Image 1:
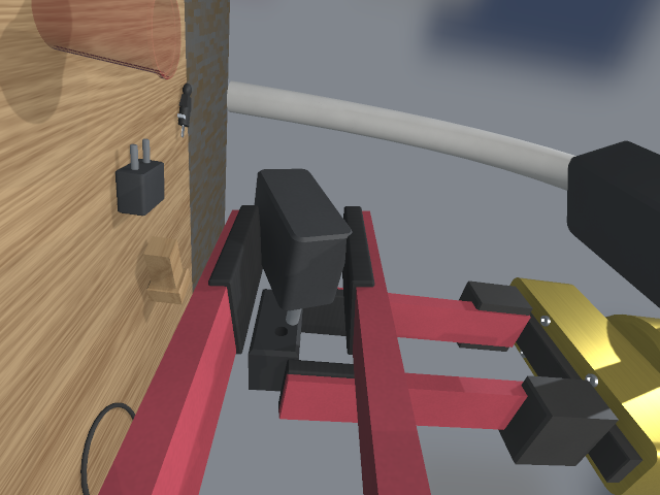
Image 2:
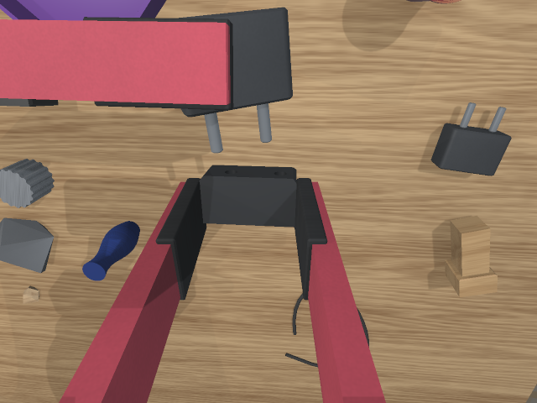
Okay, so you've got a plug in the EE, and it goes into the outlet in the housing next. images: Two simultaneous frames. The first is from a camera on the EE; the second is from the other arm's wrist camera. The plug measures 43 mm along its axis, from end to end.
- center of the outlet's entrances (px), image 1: (283, 313)
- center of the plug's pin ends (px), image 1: (283, 301)
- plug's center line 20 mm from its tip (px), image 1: (291, 258)
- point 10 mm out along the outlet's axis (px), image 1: (284, 292)
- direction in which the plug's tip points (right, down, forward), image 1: [-0.20, 0.78, 0.59]
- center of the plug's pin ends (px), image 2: (242, 146)
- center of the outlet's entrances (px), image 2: (255, 172)
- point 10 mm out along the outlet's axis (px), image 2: (255, 146)
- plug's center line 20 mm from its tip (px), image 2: (234, 90)
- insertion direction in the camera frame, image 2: [-0.01, 0.92, 0.39]
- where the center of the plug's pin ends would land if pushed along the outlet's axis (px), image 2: (242, 172)
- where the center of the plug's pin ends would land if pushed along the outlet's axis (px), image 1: (282, 322)
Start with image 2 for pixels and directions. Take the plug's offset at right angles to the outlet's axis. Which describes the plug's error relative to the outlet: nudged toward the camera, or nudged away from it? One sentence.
It's nudged away from the camera.
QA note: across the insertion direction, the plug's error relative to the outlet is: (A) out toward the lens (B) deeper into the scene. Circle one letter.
B
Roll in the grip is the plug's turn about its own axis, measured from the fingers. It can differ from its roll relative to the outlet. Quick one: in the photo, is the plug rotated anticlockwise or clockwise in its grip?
It's rotated anticlockwise in its grip.
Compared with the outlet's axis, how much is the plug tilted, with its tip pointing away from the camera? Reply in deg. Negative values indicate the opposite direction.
6
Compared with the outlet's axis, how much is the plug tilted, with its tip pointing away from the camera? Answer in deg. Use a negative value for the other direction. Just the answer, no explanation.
6
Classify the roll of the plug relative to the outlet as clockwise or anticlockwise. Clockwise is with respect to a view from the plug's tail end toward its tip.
anticlockwise
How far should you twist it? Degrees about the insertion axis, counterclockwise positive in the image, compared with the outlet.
-24
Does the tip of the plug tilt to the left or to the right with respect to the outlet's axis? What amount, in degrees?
7 degrees right
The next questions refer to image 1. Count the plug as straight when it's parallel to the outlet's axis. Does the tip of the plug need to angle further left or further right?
Further right
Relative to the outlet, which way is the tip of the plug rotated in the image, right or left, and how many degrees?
Left, 6 degrees
